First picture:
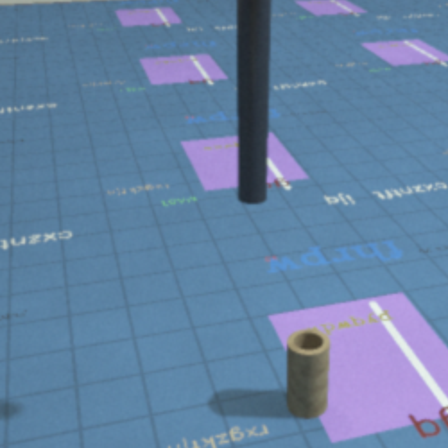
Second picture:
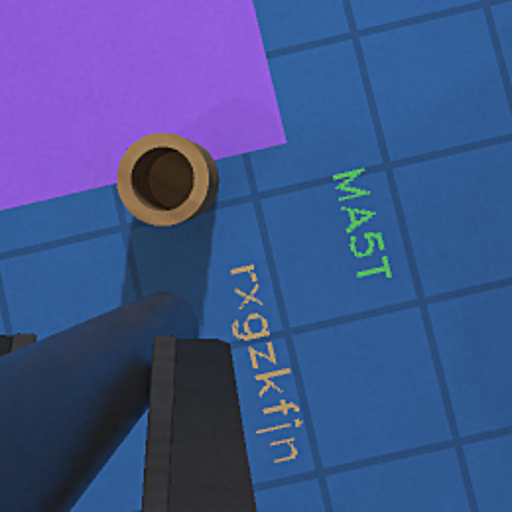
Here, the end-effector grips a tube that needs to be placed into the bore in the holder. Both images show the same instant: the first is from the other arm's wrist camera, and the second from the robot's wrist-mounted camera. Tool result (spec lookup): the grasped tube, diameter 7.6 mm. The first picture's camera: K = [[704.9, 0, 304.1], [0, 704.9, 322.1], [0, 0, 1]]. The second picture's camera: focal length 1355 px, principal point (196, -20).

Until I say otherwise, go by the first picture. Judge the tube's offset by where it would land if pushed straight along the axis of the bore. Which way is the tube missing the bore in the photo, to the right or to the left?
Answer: It's missing it to the left.
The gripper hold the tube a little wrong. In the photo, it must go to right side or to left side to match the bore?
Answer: Right side
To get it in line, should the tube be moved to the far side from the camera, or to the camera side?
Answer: To the far side from the camera, 6.1 mm.
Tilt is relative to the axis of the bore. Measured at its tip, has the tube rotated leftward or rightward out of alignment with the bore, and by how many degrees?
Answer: Leftward, 2°
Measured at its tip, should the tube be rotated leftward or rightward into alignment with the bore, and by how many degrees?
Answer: Rightward, 2°
